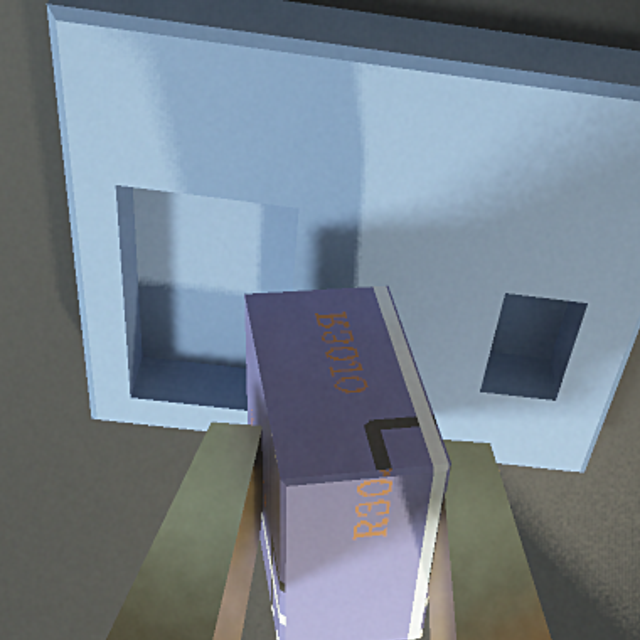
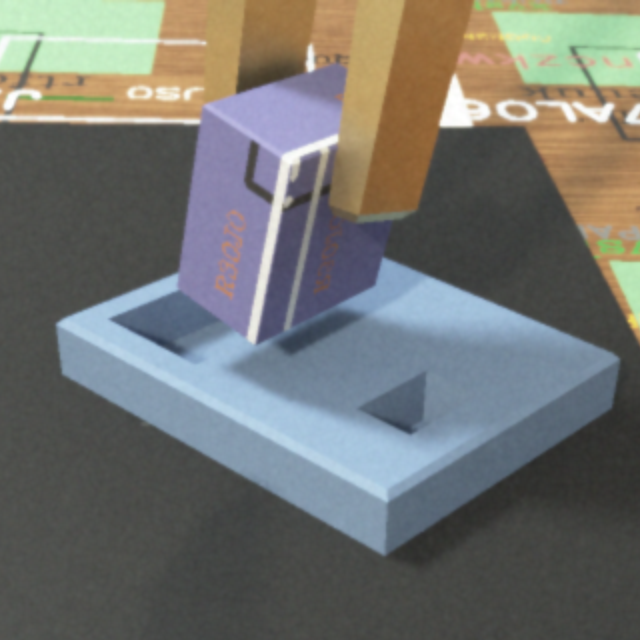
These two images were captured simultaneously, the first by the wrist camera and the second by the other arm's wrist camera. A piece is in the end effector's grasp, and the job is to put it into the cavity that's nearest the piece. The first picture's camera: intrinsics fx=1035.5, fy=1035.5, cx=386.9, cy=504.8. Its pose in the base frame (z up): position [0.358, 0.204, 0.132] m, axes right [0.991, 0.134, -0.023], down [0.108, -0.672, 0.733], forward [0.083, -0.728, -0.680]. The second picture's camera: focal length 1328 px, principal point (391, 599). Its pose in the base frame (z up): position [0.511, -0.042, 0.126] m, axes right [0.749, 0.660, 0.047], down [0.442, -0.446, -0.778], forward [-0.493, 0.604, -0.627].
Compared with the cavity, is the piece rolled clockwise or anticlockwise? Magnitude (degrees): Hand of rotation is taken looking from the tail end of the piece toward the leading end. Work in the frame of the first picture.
3 degrees anticlockwise
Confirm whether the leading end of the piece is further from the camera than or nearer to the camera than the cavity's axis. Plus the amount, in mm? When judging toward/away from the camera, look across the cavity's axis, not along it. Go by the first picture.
0.7 mm further
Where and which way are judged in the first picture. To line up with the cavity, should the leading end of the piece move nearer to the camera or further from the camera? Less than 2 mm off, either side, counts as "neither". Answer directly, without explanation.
neither
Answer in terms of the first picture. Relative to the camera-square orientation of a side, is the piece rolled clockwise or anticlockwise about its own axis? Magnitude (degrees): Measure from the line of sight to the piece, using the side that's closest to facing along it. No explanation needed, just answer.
12 degrees clockwise
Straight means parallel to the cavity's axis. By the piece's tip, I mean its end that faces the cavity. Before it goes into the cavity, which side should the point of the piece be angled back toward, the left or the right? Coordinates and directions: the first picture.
It should be angled back toward the right.
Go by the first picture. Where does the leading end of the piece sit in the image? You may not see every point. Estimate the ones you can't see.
(313, 382)
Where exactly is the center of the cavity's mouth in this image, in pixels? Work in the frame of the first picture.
(207, 311)
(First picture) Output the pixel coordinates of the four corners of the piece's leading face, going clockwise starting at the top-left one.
(248, 294), (382, 287), (367, 455), (252, 466)
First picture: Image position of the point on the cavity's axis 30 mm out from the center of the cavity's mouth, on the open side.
(173, 458)
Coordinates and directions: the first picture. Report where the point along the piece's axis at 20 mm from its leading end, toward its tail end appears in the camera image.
(338, 484)
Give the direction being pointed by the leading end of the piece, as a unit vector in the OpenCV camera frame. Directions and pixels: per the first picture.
[-0.21, -0.72, 0.66]
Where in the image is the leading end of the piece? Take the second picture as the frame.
(278, 289)
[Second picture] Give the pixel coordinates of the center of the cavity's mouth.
(225, 308)
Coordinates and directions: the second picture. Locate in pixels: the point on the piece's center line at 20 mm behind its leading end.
(299, 188)
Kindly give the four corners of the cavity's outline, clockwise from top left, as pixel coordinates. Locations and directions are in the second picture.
(107, 319), (251, 259), (339, 299), (195, 364)
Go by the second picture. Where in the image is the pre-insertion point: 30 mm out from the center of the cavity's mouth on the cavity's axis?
(220, 149)
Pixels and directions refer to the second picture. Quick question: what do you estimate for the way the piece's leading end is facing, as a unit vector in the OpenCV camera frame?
[-0.23, 0.67, 0.71]
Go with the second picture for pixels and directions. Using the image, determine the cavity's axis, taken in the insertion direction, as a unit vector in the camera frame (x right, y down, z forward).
[-0.05, 0.78, 0.63]
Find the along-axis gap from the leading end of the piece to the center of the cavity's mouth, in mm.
10.3
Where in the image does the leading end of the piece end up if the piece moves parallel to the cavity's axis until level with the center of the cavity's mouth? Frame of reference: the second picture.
(278, 342)
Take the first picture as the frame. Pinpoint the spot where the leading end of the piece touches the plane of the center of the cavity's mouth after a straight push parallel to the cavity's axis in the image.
(318, 336)
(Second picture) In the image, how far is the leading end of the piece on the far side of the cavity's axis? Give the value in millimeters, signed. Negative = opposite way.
-13.1
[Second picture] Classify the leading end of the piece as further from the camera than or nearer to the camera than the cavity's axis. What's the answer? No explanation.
Nearer
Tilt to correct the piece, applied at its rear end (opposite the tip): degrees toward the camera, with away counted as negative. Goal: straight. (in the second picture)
-9°
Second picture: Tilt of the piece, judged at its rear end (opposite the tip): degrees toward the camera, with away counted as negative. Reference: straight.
9°
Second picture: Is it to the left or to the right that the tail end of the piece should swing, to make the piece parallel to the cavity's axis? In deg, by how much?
10 degrees left
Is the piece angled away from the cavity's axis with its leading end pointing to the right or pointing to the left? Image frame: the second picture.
Left
